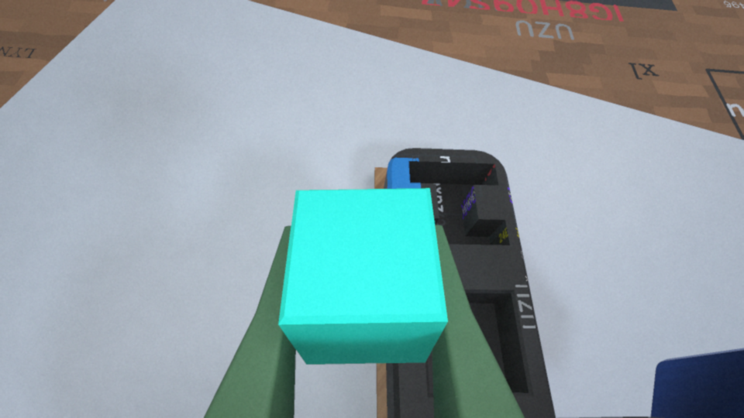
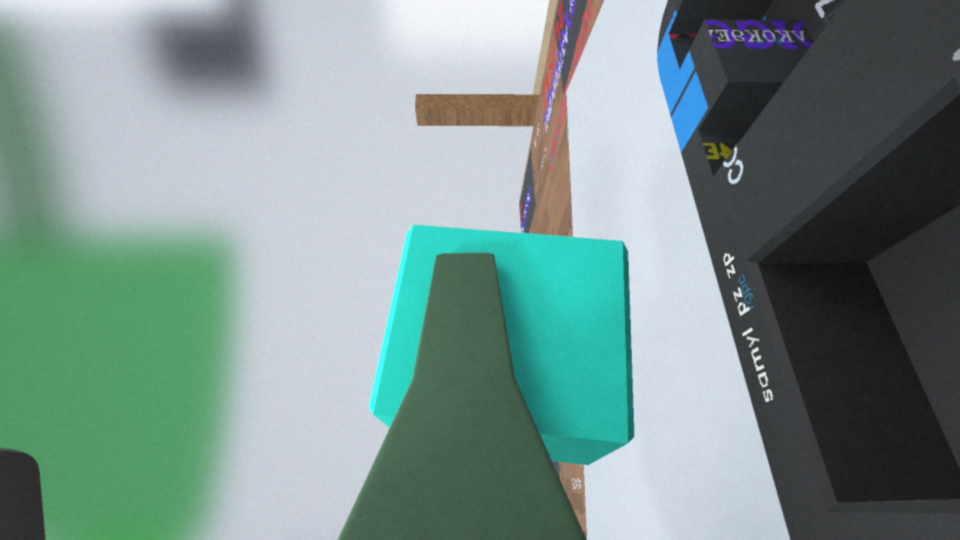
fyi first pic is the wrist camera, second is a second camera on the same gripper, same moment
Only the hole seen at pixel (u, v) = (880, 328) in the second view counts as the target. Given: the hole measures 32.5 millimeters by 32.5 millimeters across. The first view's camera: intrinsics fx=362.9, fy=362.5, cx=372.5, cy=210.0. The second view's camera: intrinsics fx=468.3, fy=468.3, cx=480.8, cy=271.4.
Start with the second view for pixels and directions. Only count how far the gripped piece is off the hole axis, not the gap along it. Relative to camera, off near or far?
Far
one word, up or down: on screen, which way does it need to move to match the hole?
up
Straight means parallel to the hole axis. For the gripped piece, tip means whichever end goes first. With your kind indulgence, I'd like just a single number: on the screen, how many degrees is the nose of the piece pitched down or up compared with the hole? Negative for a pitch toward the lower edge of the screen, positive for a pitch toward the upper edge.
-7°
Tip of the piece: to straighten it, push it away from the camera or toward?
Away
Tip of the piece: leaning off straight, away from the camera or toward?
Toward
